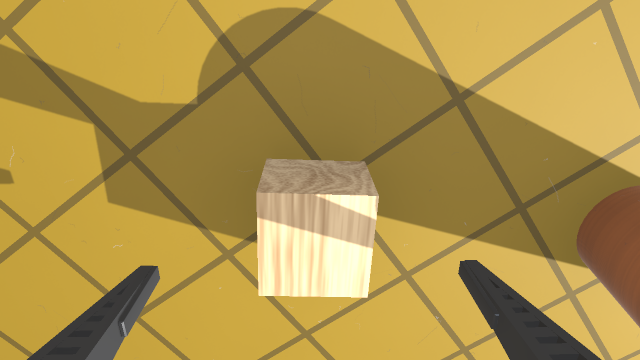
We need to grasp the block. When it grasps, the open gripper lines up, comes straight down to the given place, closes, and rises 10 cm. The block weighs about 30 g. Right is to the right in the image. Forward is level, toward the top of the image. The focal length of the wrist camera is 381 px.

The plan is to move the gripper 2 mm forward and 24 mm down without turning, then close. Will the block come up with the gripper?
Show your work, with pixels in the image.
Open fingertips: [180, 231] and [437, 228]
Their height above the table: 9 mm
Way in: clear.
The fingers overlap it by 24 mm from their tips.
Width at the pads: 38 mm
Once gripped, the pads press on it head-on.
Weight: about 30 g
Center of mass: [314, 224], 6 mm horizontally from the middle of where it's gripped
The pads can hold that.
Answer: Yes.

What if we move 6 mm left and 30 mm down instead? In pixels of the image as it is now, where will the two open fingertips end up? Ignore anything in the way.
[171, 227] and [418, 224]

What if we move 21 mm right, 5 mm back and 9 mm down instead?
[227, 267] and [504, 262]

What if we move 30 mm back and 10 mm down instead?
[181, 320] and [439, 315]

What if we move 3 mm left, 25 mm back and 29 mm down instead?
[185, 279] and [419, 275]

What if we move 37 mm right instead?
[268, 270] and [562, 265]

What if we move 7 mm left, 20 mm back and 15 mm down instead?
[162, 290] and [420, 286]

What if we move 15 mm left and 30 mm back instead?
[130, 339] and [407, 333]
